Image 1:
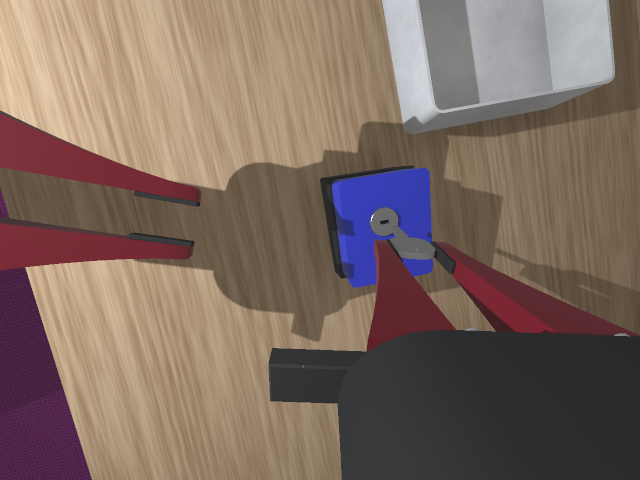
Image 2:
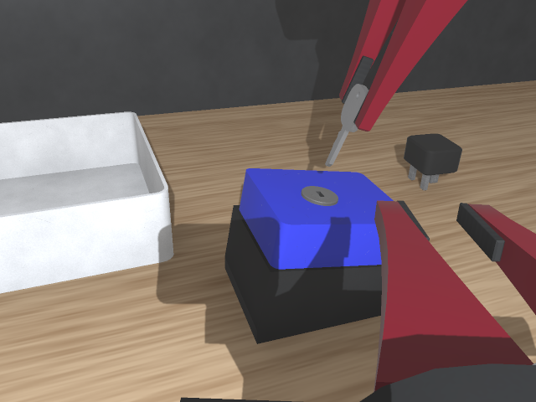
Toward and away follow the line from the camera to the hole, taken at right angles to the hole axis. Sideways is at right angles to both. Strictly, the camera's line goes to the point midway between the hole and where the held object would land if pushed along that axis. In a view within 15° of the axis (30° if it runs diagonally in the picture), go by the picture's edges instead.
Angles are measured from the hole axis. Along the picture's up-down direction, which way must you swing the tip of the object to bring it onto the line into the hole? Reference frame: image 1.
Downward
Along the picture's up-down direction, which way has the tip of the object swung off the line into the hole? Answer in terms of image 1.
Upward
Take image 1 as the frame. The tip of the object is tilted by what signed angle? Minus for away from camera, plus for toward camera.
-5°
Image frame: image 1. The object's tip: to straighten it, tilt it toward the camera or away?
Toward, by 5°.
